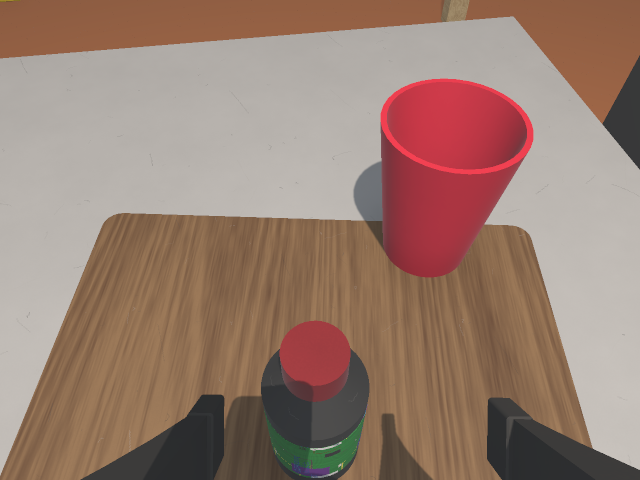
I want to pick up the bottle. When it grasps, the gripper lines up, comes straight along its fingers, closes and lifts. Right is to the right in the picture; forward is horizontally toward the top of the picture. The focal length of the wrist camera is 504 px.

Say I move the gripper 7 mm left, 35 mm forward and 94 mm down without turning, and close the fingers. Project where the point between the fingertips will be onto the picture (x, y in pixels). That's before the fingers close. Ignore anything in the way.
(323, 421)

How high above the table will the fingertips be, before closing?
56 mm

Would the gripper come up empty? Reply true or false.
false

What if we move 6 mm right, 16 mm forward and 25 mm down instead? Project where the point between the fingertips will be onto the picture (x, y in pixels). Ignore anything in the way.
(367, 404)

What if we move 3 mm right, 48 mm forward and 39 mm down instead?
(352, 337)

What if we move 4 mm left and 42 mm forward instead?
(336, 297)

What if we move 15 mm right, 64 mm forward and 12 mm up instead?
(393, 220)

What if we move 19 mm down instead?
(352, 448)

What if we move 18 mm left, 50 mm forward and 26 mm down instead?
(297, 315)

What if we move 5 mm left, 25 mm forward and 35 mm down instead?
(333, 390)

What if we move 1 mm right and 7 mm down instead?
(358, 436)
